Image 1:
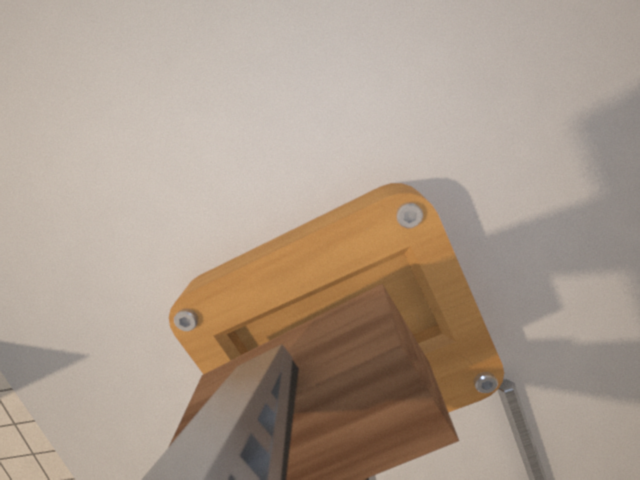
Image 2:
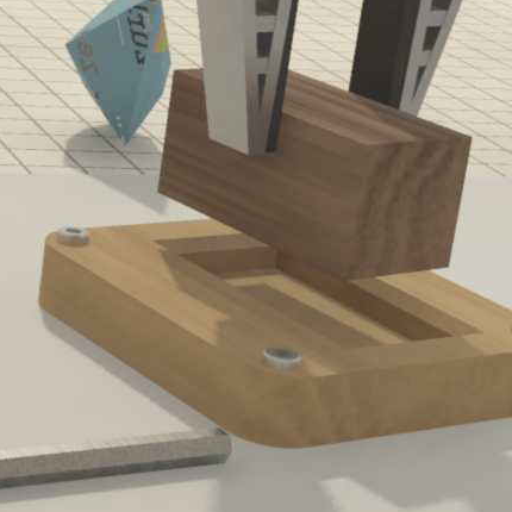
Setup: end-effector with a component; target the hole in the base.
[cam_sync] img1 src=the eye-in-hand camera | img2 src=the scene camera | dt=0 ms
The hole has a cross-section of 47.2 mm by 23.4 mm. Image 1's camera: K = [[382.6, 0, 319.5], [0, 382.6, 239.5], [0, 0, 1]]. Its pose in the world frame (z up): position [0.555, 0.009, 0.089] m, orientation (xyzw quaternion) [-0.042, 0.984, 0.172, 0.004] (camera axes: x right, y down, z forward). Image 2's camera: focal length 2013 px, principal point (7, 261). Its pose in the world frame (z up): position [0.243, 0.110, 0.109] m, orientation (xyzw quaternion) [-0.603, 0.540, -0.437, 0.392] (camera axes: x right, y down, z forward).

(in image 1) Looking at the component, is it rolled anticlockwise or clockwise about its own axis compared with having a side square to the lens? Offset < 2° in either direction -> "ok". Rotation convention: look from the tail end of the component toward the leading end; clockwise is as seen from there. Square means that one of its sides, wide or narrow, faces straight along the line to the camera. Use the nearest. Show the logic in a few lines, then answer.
Across its leading end, its midline runs from (229, 408) to (406, 323)
Square to the camera, that would run from (211, 362) to (416, 374)
So it's rolled about 34° anticlockwise
Answer: anticlockwise

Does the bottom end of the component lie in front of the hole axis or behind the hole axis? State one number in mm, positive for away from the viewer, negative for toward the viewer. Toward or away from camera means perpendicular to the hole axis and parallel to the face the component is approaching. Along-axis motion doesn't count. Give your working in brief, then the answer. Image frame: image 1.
Image 1: leading end at (313, 368), hole at (333, 338)
Image 2: leading end at (297, 228), hole at (311, 284)
Let g be the gap along the axis, d the offset away from image 1's camera, and s the offset to the right in image 1
s ≈ -4.5 mm
In image 1 it looks 6.3 mm out along the axis: 0.56 g + 0.83 d + 0.03 s = 6.3
In image 2 it looks 8.5 mm out along the axis: 0.95 g - 0.07 d - 0.29 s = 8.5
Solving: g = 7.8 mm, d = 2.5 mm
Answer: 2.5

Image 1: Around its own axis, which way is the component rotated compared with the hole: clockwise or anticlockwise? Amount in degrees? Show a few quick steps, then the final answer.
Across its leading end, its midline runs from (229, 408) to (406, 323)
Matched to the hole, that would run from (226, 404) to (409, 328)
So it's rolled about 3° anticlockwise
Answer: 3° anticlockwise
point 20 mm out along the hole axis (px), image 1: (335, 399)
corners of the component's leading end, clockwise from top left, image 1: (201, 374), (382, 283), (428, 361), (256, 439)
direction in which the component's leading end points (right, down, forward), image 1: [0.02, -0.34, 0.94]
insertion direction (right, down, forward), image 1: [0.02, -0.34, 0.94]
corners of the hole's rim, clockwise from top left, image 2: (168, 243), (280, 234), (466, 329), (348, 343)
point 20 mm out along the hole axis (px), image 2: (330, 164)
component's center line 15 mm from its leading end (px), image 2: (311, 138)
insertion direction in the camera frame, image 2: [-0.10, 0.95, 0.31]
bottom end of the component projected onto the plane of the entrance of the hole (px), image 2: (290, 274)
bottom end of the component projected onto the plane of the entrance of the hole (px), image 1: (314, 347)
